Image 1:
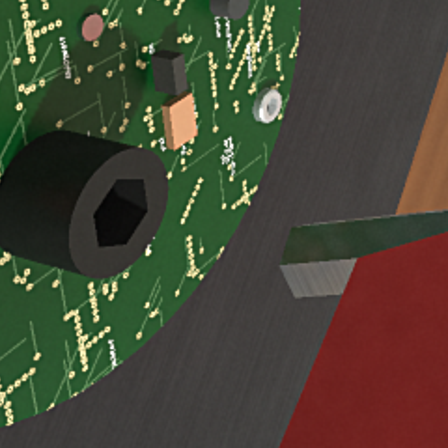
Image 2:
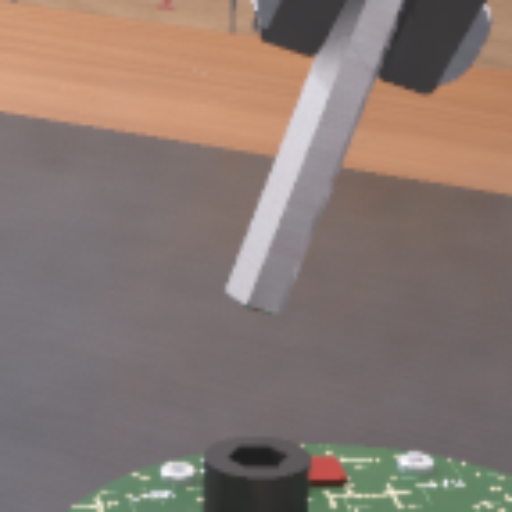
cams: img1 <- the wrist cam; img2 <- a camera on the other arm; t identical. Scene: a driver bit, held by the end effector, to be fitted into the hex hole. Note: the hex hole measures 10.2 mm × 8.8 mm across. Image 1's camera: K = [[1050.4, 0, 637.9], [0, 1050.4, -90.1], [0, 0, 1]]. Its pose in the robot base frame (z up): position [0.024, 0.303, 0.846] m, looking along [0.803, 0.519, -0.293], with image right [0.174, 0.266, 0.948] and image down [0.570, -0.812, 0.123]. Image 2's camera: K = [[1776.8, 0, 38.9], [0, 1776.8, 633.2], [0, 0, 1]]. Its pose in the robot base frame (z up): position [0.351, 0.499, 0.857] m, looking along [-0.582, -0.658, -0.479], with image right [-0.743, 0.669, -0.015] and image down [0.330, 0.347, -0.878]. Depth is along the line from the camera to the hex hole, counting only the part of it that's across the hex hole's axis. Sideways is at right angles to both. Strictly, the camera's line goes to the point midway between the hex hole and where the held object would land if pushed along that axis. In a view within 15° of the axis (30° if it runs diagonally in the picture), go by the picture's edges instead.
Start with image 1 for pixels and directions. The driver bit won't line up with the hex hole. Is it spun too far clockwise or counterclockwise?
It's spun 4° too far counterclockwise.
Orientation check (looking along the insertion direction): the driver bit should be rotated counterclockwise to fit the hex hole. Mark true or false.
False
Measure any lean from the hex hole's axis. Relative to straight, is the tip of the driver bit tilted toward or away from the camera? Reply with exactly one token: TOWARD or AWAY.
AWAY
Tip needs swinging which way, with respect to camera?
Toward the camera.
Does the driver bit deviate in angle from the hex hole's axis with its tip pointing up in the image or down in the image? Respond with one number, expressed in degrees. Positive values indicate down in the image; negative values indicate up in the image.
14
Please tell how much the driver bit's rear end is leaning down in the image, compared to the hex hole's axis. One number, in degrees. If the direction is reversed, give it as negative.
-14
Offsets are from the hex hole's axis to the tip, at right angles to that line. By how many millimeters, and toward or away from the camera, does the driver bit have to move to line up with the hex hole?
3.4 mm toward the camera.
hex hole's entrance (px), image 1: (121, 212)
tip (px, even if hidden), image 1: (302, 259)
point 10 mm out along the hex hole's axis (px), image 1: (182, 228)
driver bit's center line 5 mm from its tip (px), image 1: (333, 256)
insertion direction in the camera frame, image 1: [-0.95, -0.12, 0.29]
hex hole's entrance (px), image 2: (257, 456)
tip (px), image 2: (253, 303)
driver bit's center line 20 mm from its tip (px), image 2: (302, 178)
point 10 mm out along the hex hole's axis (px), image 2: (260, 398)
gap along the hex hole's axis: 26.5 mm
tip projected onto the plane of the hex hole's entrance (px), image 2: (245, 463)
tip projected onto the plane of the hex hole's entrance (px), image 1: (137, 217)
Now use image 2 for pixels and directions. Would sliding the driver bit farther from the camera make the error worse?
No
